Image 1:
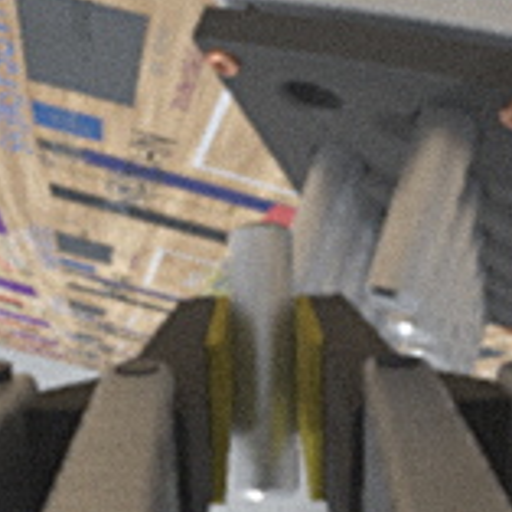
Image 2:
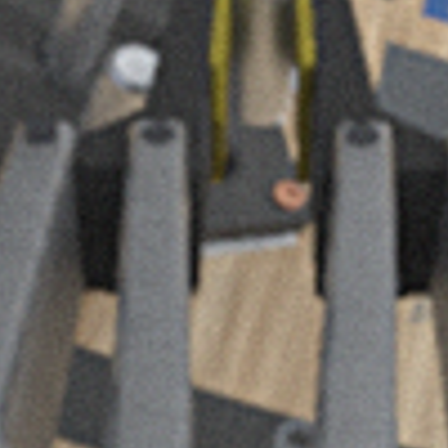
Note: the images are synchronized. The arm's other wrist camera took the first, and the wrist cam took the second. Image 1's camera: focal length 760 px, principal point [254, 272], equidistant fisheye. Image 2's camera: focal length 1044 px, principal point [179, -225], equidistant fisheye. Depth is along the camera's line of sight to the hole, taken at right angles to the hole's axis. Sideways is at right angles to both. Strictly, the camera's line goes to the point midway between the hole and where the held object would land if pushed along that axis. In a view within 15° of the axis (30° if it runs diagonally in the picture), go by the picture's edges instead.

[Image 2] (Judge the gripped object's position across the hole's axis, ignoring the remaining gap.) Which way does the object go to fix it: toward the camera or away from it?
Away from the camera, 5.6 mm.
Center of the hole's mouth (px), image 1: [312, 100]
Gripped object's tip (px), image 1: [260, 227]
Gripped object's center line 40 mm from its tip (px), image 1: [266, 459]
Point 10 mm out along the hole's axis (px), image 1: [295, 145]
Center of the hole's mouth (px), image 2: [210, 156]
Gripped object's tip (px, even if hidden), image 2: [261, 106]
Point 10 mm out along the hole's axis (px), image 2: [226, 132]
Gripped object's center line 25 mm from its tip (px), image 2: [262, 21]
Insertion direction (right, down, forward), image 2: [-0.31, 0.77, 0.56]
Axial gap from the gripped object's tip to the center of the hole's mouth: 0.0289 m
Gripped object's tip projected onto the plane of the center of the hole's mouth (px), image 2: [211, 180]
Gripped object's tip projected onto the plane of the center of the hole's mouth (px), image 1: [312, 86]
